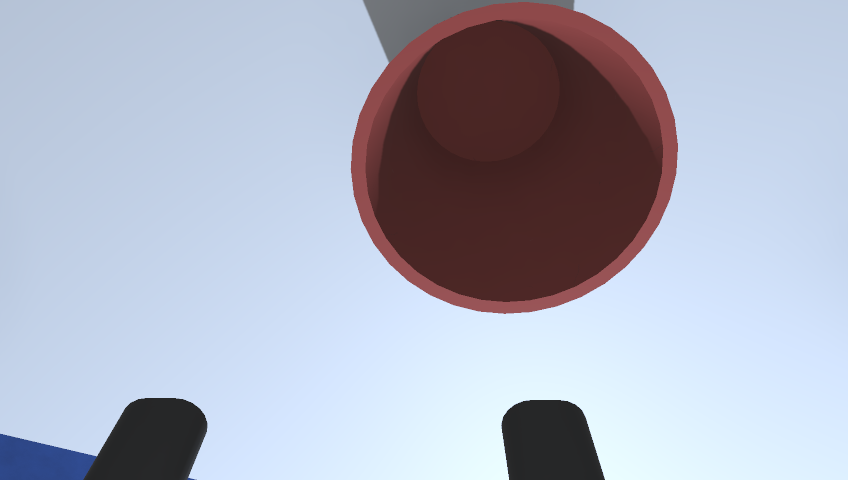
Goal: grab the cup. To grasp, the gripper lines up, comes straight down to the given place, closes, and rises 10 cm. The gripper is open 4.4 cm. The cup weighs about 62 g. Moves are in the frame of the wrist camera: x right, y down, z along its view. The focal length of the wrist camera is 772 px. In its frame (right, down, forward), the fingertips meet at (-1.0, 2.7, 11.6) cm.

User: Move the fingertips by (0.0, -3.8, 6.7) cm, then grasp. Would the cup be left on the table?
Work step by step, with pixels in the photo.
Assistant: Open fingertips: (286, 193) and (472, 195)
Their height above the table: 9.0 cm
Way in: clear.
Between the pads: nothing. They close 0.5 cm short of it.
Answer: Yes

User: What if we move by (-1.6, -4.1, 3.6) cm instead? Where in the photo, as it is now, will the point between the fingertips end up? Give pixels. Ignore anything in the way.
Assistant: (292, 172)

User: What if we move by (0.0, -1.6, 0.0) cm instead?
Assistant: (354, 312)

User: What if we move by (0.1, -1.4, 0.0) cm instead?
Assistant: (361, 325)

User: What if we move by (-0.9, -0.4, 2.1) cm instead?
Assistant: (313, 372)

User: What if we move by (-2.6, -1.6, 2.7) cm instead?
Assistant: (225, 300)

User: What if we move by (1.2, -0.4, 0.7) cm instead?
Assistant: (432, 386)
